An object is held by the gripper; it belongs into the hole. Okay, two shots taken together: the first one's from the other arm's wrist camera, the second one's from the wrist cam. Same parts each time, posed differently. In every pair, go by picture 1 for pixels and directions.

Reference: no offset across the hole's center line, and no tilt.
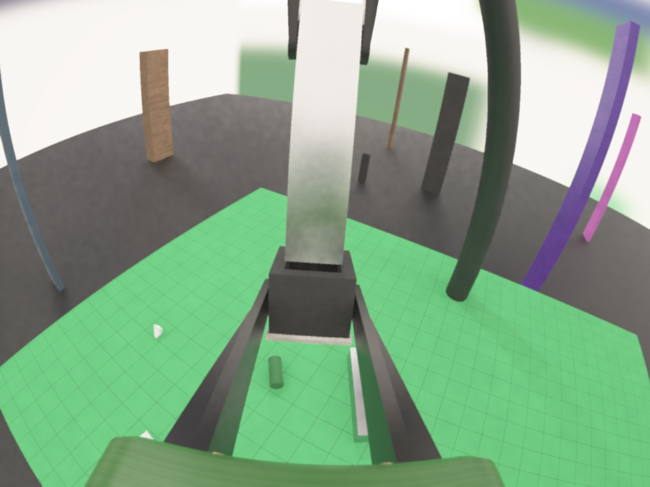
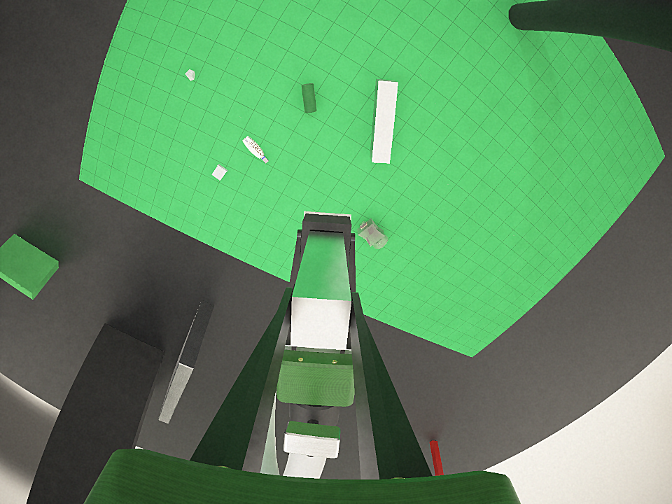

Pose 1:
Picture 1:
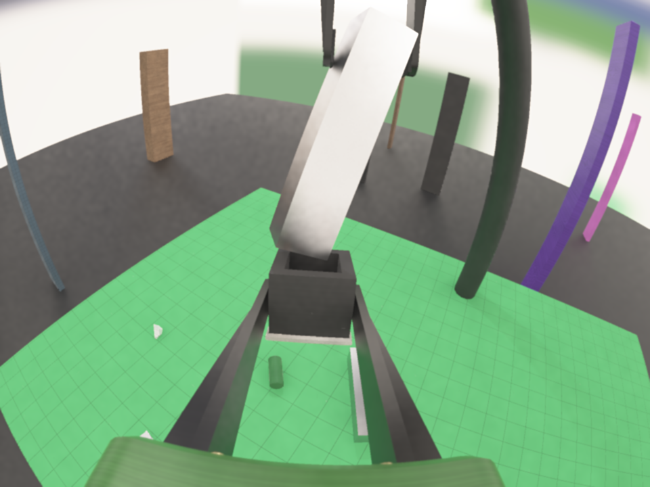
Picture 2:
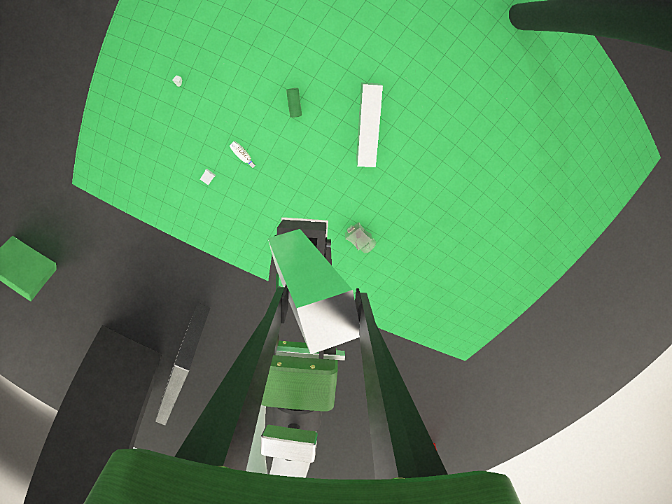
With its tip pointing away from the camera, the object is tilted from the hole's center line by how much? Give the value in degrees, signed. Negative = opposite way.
0
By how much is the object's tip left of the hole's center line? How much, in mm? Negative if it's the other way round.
9.6
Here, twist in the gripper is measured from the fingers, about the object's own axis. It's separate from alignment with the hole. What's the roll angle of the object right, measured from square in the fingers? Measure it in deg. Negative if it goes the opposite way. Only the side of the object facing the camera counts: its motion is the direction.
16
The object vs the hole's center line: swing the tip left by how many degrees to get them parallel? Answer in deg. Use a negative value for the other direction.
-17
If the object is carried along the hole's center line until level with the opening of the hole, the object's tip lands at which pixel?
(296, 256)
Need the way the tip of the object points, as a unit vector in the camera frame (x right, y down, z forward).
[-0.36, 0.89, 0.27]
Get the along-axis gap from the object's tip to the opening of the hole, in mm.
7.2 mm

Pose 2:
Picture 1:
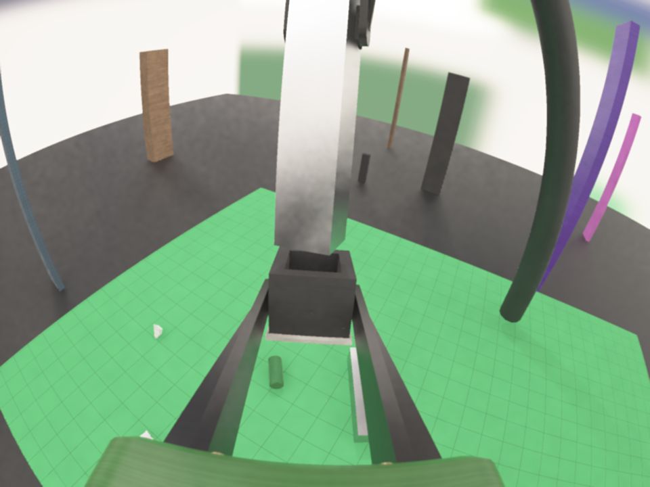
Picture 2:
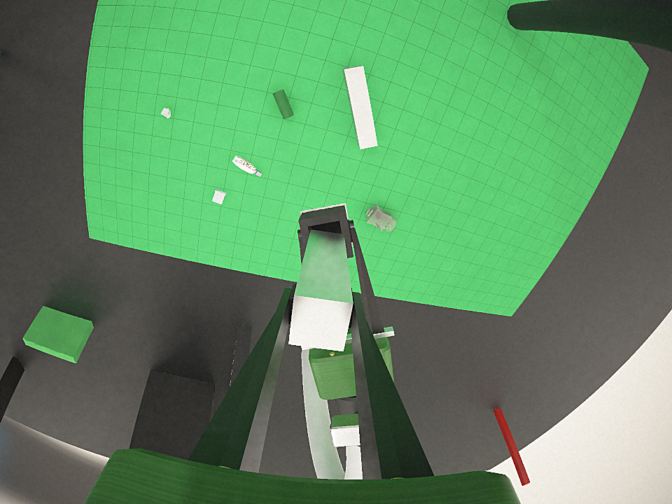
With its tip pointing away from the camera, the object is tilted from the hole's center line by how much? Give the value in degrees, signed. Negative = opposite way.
0
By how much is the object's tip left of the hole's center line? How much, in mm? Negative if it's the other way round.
1.8
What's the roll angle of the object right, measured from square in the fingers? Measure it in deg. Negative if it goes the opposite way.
-4
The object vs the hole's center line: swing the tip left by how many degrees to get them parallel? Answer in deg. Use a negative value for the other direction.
0
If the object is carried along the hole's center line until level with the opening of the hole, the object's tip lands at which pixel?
(310, 263)
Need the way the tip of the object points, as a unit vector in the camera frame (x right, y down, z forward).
[-0.07, 0.95, 0.30]
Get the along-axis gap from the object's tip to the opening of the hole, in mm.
11.4 mm

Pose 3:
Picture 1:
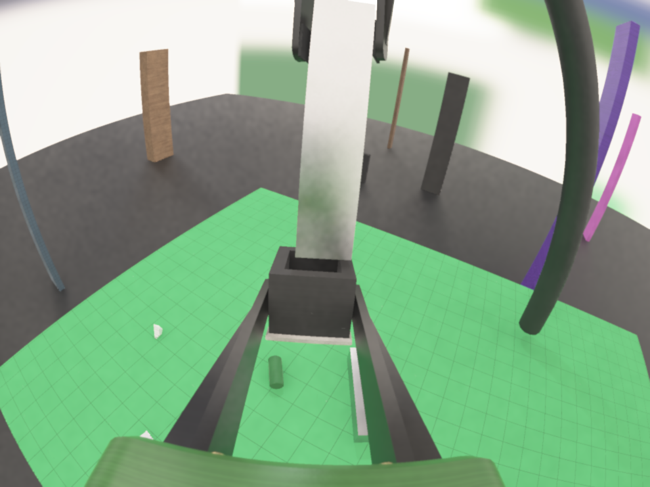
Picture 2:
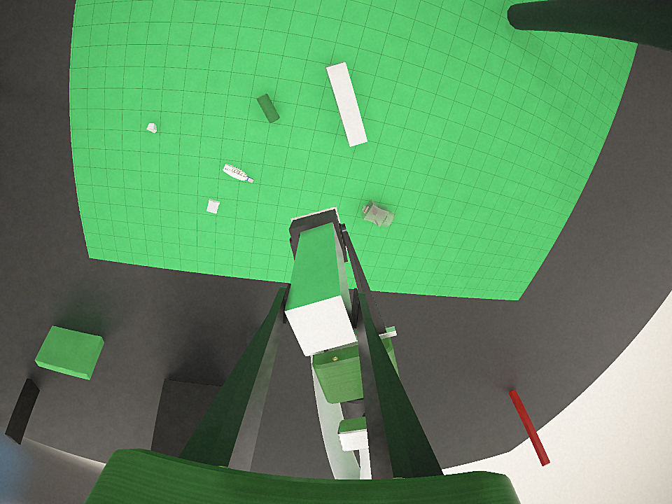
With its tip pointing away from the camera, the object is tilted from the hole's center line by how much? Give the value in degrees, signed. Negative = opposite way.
2
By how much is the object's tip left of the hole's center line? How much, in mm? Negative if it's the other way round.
-4.0
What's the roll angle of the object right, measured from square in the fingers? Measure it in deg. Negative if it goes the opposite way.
22
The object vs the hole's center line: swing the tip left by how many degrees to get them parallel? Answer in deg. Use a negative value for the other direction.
-1
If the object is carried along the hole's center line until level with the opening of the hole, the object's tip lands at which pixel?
(321, 258)
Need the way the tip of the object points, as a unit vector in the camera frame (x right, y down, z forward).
[-0.08, 0.94, 0.34]
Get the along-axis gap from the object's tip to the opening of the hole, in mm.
5.6 mm
